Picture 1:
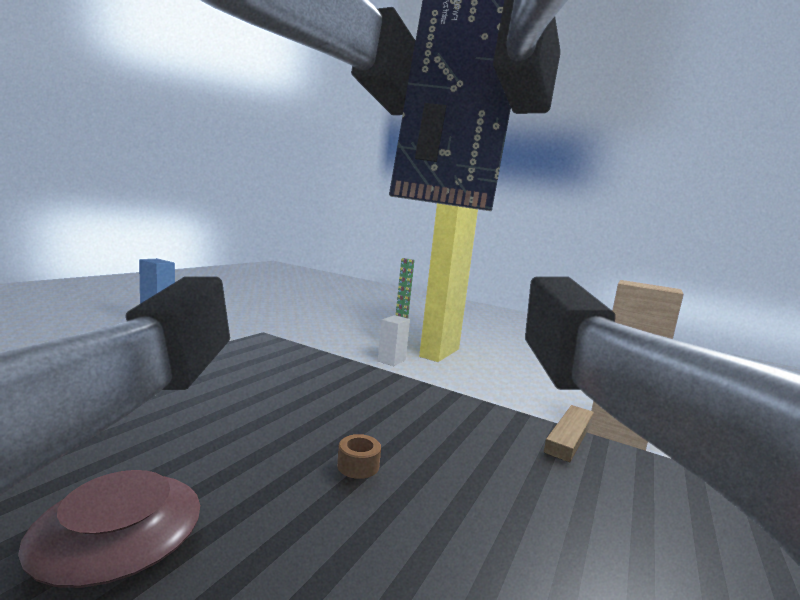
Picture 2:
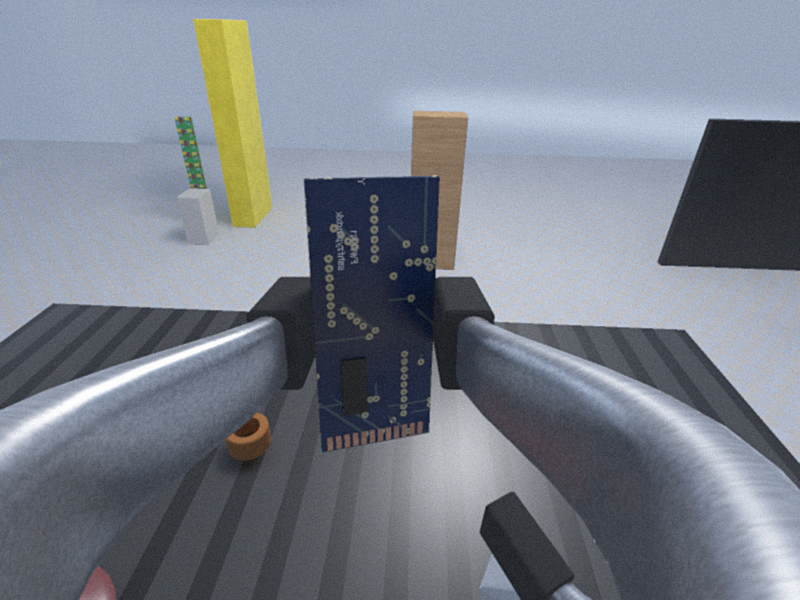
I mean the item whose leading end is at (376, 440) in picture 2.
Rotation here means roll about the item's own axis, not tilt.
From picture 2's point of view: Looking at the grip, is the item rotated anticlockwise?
yes
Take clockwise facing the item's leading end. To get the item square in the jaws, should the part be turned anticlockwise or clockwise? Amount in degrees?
16.4 degrees anticlockwise
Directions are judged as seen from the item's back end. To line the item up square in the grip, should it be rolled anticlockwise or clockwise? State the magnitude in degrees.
16.4 degrees clockwise
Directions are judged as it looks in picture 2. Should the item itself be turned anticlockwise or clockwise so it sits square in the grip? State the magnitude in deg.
16.4 degrees clockwise
